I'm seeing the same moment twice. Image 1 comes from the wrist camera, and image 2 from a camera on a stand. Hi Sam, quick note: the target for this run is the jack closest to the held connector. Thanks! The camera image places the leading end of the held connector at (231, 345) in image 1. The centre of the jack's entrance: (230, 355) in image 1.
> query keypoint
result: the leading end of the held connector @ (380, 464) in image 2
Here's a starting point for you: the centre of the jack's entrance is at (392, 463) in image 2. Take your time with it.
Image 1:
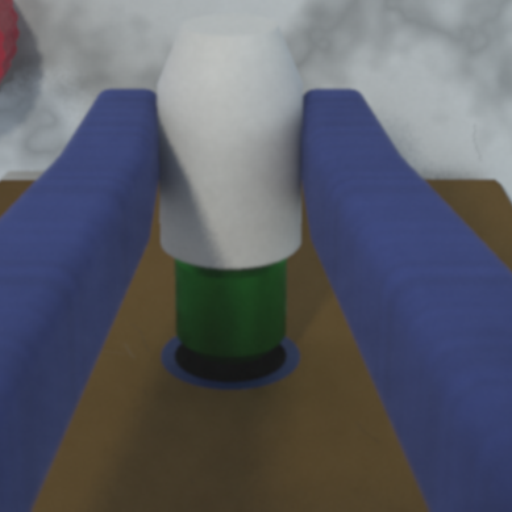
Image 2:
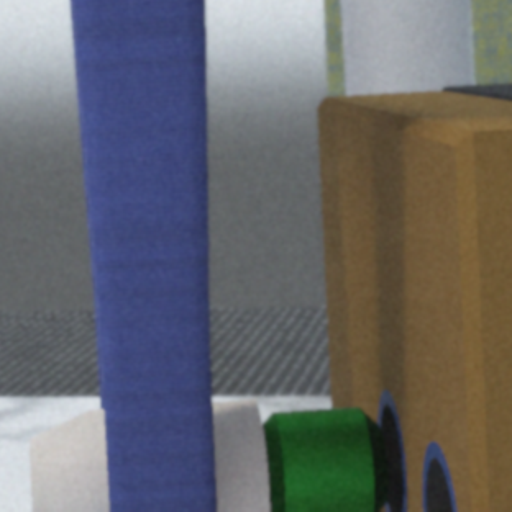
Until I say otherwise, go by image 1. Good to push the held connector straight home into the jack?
Yes. It's lined up and straight, so push it straight in.
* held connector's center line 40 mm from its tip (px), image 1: (229, 26)
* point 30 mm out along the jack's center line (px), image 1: (230, 122)
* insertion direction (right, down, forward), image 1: [0.00, 0.95, 0.31]
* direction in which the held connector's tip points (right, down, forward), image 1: [0.00, 0.95, 0.31]
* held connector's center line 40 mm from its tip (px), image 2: (34, 486)
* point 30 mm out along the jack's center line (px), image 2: (133, 480)
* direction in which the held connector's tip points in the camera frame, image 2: [1.00, -0.06, 0.04]
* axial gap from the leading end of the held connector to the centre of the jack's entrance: 1 mm
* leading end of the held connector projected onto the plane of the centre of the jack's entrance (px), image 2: (392, 463)
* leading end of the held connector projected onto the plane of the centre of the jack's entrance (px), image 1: (231, 355)
